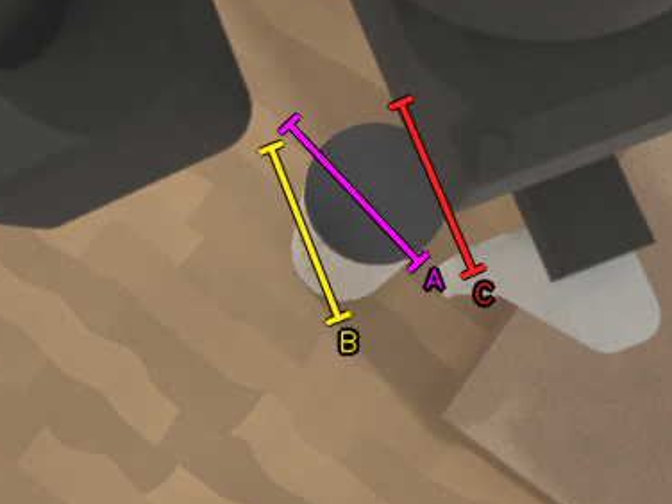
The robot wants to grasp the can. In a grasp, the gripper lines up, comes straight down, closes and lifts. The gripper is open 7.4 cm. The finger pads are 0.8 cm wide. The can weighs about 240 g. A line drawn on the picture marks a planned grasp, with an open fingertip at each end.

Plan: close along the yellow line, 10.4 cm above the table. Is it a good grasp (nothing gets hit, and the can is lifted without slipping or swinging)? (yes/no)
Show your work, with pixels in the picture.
Open fingertips: [270, 147] and [338, 318]
Way in: clear.
The fingers overlap it by 3.0 cm from their tips.
They meet a corner or a slope.
That's too steep for friction to hold.
Answer: no
